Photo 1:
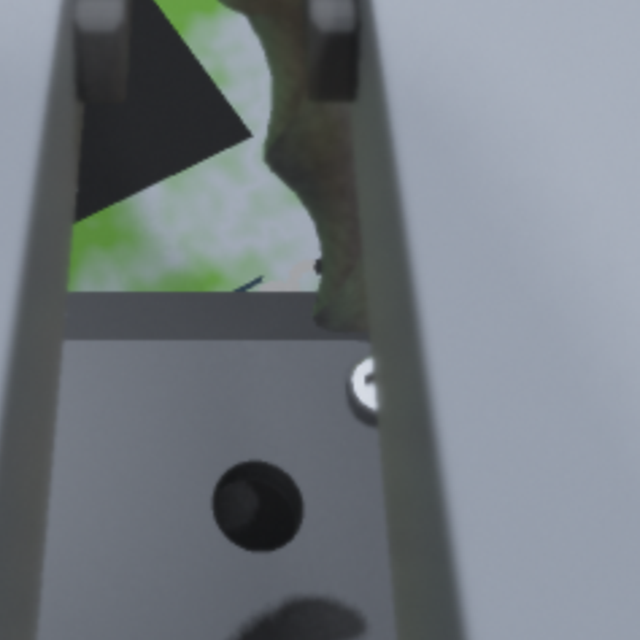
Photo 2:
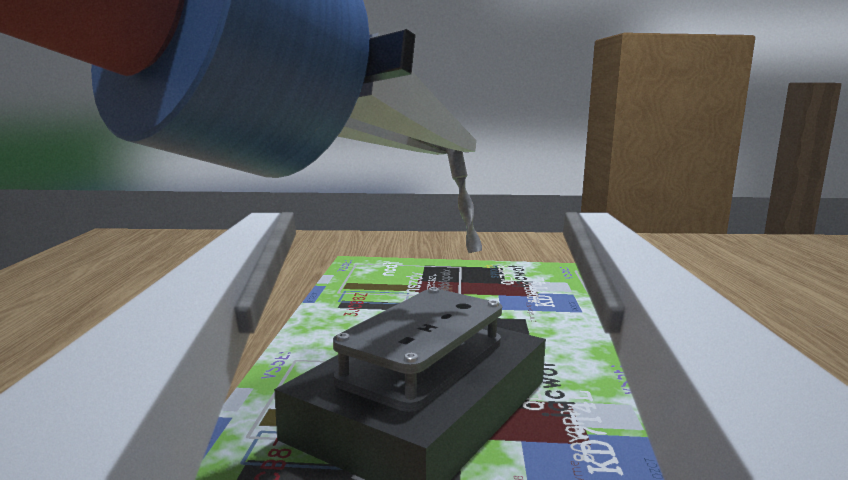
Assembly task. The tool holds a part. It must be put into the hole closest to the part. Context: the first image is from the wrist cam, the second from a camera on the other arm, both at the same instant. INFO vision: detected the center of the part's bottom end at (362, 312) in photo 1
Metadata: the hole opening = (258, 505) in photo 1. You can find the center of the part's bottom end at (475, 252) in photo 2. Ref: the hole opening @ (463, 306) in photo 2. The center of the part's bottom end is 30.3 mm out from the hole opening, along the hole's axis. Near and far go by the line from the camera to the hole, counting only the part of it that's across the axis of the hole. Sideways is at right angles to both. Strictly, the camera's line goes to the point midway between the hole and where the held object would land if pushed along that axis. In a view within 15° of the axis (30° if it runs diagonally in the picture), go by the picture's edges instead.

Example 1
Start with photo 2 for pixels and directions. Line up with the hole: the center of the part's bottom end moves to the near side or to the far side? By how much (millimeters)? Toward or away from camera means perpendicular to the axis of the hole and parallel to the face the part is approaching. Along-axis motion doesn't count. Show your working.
Photo 2: lower end at (475, 252), hole at (463, 306)
Photo 1: lower end at (362, 312), hole at (258, 505)
Let g be the gap along the axis, d the offset away from photo 2's camera, and s the offset to the right in photo 2
s ≈ 5.3 mm
In photo 2 it looks 28.7 mm out along the axis: 0.94 g + 0.35 d = 28.7
In photo 1 it looks 2.2 mm across the axis (right is positive): -0.81 d + 0.59 s = 2.2
Solving: g = 30.1 mm, d = 1.1 mm
So: 1.1 mm to the near side
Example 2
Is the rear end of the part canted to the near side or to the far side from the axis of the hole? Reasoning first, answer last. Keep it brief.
If it were straight, the part would be seen about 75° from end-on
It's seen about 91° from end-on
Its rear end leans 91 - 75 = 16° to the far side, so its lower end points to the near side
So: Far side
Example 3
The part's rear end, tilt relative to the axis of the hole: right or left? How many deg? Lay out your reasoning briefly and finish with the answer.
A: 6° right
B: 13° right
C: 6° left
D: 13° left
Lower end at (475, 252)
50 mm back along its center line: (456, 160)
If it were straight, that would be at (478, 157)
The difference has a component of 22.4 px left
At about 1.93 px/mm, that's 22.4 / 1.93 = 11.6 mm
Its rear end leans asin(11.6 / 50) = 13° that way, so its lower end points right
So: D
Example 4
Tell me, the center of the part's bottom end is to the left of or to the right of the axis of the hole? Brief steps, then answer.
Lower end at (475, 252), hole at (463, 306)
Gap along the axis ≈ 30.3 mm
Pushed straight in, it lands at (473, 305)
Its miss has a component of 9.9 px right
Scale that way ≈ 1.85 px/mm
Offset = 9.9 / 1.85 = 5.4 mm
So: Right
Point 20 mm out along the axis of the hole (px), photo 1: (295, 409)
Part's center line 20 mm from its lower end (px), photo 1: (320, 159)
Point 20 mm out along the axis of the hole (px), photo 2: (464, 270)
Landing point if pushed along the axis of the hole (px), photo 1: (298, 467)
